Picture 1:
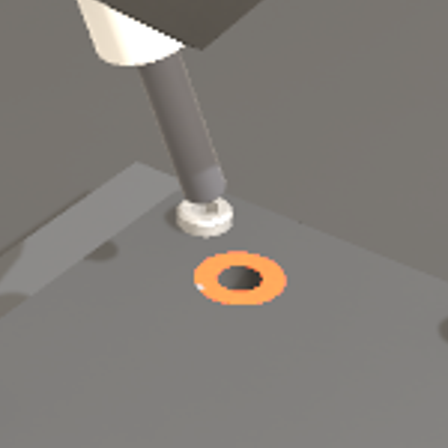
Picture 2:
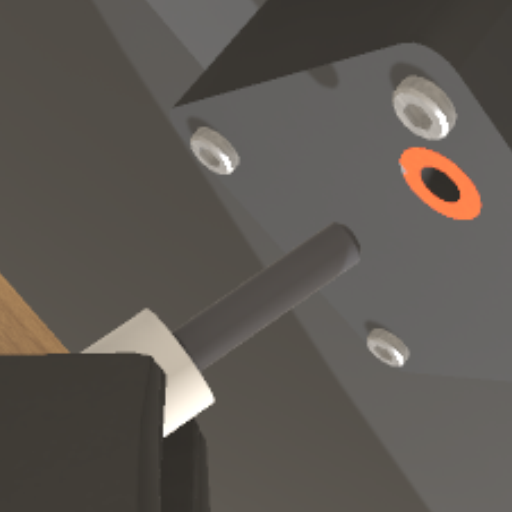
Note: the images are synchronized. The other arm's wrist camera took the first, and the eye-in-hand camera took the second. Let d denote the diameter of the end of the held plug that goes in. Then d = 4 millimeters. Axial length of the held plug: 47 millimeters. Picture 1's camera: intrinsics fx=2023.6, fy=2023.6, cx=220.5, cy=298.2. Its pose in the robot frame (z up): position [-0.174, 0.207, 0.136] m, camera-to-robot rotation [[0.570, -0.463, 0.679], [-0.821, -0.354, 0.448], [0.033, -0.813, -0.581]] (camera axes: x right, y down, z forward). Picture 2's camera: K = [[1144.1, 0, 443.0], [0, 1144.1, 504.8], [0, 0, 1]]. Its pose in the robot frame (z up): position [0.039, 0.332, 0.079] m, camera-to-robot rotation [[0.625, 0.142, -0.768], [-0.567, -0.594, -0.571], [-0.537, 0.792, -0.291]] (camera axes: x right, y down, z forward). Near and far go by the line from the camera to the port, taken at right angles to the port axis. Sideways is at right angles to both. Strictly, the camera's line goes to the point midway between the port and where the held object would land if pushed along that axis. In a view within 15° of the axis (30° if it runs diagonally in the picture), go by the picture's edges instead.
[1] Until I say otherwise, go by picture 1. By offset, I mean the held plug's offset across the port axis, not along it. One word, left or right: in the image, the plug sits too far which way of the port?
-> left

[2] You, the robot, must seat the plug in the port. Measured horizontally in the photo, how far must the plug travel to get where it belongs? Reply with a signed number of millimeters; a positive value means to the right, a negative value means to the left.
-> +3.3 mm

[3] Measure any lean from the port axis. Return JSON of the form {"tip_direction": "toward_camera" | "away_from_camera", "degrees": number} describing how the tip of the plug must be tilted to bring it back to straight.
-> {"tip_direction": "toward_camera", "degrees": 5}

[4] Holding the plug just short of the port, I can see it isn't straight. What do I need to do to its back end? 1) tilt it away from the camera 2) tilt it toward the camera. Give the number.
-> 1

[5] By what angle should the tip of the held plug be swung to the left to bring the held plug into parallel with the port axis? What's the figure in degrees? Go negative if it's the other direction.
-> 18

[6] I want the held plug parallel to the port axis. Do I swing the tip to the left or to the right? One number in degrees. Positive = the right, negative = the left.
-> -18

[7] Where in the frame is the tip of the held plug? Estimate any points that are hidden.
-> (206, 194)

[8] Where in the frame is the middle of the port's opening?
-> (239, 278)

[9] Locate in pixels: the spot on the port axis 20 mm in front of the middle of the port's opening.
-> (248, 92)

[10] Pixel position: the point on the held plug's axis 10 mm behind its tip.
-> (175, 107)

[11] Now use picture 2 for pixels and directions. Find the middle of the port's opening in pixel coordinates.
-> (440, 184)

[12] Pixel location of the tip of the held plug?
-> (351, 238)

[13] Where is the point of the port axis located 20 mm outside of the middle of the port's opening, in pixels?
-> (312, 353)

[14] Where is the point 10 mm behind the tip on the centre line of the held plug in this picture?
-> (257, 302)

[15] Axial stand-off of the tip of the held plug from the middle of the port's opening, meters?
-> 0.0093 m

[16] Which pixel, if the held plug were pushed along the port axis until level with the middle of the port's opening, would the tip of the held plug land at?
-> (409, 163)

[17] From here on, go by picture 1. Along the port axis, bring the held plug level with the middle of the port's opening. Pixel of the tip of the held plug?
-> (203, 278)
